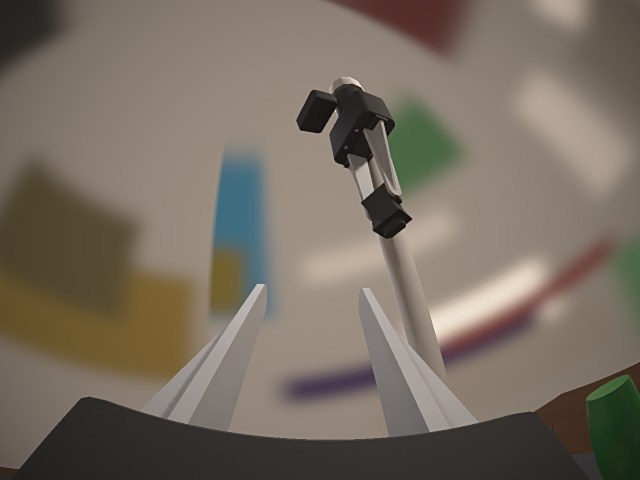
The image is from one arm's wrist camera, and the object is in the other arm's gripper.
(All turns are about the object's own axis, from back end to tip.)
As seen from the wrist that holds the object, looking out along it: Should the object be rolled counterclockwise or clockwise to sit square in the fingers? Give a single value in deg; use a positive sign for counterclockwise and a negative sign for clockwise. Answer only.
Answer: -21.0

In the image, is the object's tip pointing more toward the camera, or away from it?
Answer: toward
